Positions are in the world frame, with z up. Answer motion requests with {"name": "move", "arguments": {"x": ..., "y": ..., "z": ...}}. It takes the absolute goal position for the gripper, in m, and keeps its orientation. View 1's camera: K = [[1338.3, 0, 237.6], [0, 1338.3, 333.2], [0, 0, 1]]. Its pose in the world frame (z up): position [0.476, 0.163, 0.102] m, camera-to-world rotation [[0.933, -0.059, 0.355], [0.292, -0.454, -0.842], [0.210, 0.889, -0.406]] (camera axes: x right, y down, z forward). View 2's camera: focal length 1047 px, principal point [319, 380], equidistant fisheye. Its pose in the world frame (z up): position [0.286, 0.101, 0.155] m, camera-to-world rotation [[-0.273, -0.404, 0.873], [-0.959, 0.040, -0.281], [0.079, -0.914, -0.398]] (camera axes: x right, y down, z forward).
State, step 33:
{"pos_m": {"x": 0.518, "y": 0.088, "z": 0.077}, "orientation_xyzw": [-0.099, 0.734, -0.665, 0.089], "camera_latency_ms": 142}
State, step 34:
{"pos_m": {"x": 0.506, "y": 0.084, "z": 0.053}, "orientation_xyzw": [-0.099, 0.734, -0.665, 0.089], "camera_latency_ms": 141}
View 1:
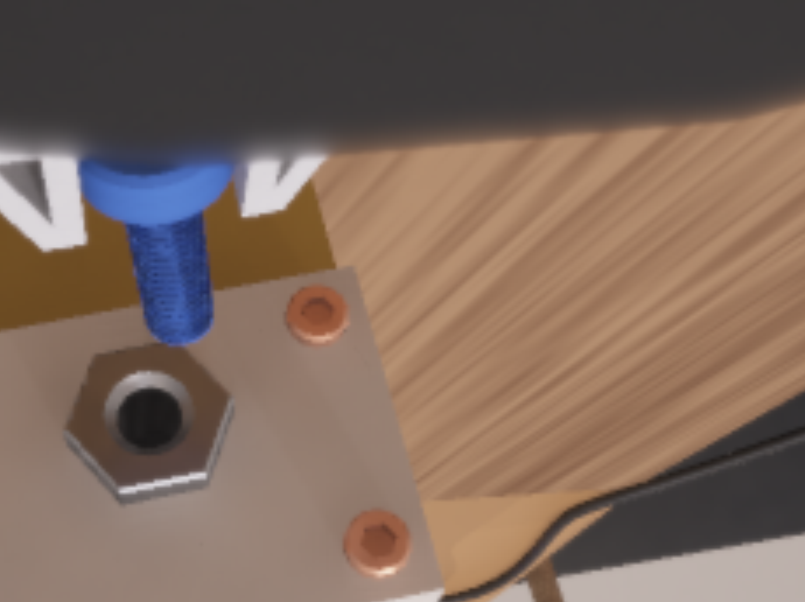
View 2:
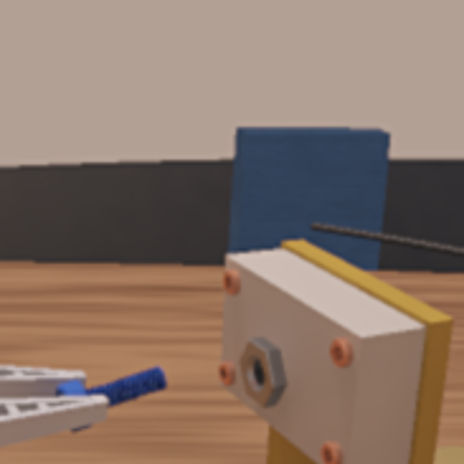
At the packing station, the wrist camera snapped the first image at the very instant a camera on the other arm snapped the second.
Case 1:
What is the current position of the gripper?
{"x": 0.506, "y": 0.084, "z": 0.053}

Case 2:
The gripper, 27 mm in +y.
{"name": "move", "arguments": {"x": 0.506, "y": 0.111, "z": 0.053}}

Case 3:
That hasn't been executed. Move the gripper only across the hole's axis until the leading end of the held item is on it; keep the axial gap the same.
{"name": "move", "arguments": {"x": 0.503, "y": 0.083, "z": 0.052}}

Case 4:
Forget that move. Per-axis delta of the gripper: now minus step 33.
{"x": -0.012, "y": -0.004, "z": -0.024}
